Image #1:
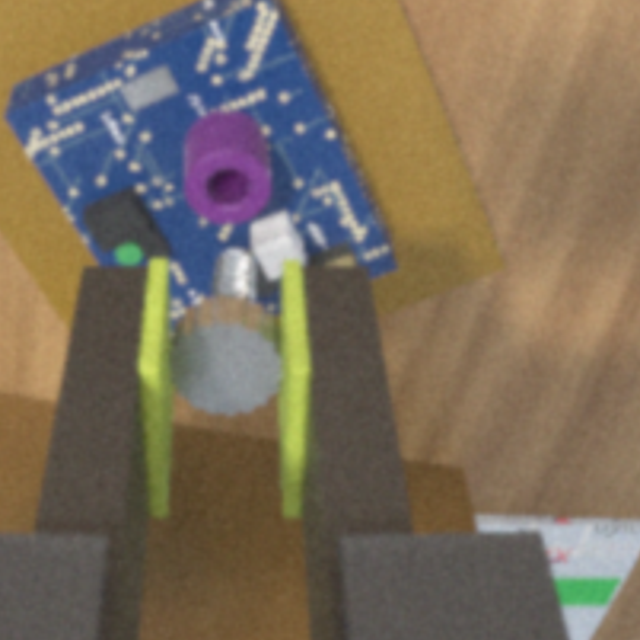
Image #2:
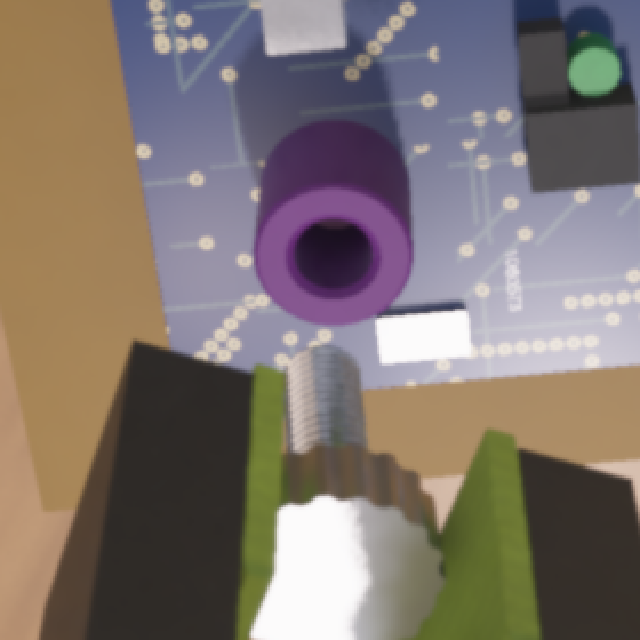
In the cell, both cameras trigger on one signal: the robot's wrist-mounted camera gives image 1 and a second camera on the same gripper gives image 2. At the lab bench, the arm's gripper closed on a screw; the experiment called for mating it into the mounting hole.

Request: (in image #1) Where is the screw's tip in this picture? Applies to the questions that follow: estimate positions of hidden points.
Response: (235, 266)
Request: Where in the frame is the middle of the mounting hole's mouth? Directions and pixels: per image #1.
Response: (228, 189)
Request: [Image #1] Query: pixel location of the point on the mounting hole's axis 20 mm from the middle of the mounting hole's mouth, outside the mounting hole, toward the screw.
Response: (231, 265)
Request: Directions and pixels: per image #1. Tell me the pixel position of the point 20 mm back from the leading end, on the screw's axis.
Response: (226, 351)
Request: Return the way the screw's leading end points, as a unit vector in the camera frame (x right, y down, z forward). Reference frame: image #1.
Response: [0.06, -0.51, 0.86]
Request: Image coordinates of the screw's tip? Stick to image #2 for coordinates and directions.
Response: (321, 375)
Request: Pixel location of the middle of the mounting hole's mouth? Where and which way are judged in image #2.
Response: (333, 257)
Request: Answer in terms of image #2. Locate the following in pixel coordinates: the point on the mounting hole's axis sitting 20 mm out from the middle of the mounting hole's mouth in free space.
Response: (329, 377)
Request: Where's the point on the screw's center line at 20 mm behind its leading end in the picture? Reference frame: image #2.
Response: (334, 546)
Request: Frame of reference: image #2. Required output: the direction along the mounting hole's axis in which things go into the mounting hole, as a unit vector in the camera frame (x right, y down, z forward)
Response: [0.01, -0.49, 0.87]
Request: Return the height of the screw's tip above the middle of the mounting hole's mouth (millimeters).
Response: 20.1 mm
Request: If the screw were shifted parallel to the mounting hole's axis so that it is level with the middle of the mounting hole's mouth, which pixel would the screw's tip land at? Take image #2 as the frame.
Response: (326, 254)
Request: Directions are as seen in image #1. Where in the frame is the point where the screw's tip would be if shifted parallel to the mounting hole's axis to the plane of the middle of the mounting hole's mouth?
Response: (232, 189)
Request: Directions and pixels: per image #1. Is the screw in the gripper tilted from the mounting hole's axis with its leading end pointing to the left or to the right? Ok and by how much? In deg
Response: right, 4.7 deg
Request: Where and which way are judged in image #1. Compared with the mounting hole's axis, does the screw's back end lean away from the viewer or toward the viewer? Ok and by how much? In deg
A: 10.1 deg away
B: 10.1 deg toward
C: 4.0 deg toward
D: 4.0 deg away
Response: C
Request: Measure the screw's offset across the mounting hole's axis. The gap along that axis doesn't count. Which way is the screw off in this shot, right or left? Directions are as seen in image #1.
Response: It's off to the right.
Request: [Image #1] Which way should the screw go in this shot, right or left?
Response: It should go left.
